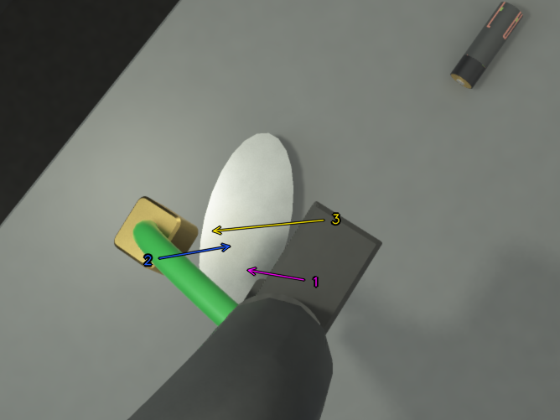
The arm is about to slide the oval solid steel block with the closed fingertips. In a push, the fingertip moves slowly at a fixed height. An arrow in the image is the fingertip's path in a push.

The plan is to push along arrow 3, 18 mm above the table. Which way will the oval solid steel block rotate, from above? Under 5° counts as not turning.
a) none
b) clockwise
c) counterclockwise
a
